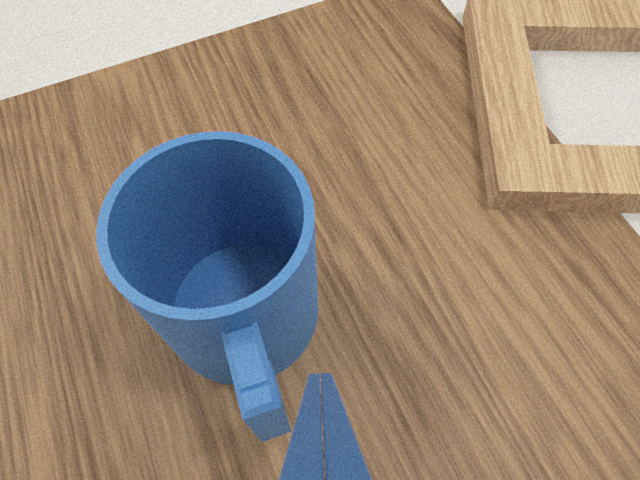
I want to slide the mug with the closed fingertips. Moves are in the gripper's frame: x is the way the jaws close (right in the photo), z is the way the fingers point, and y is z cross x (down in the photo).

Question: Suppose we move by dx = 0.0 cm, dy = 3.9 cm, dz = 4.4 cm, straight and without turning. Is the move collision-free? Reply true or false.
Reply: true

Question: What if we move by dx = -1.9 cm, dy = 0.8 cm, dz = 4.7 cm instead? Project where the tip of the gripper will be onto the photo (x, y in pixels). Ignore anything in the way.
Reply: [271, 342]

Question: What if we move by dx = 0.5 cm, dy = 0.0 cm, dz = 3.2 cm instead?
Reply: [330, 336]

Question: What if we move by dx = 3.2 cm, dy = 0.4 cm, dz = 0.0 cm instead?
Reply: [423, 386]

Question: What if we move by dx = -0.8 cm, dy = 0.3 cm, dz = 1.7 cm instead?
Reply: [296, 363]

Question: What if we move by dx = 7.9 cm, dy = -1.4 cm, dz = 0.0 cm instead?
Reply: [571, 324]

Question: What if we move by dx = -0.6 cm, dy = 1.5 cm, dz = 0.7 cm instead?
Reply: [302, 410]

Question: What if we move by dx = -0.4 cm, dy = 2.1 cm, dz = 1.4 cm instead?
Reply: [310, 414]
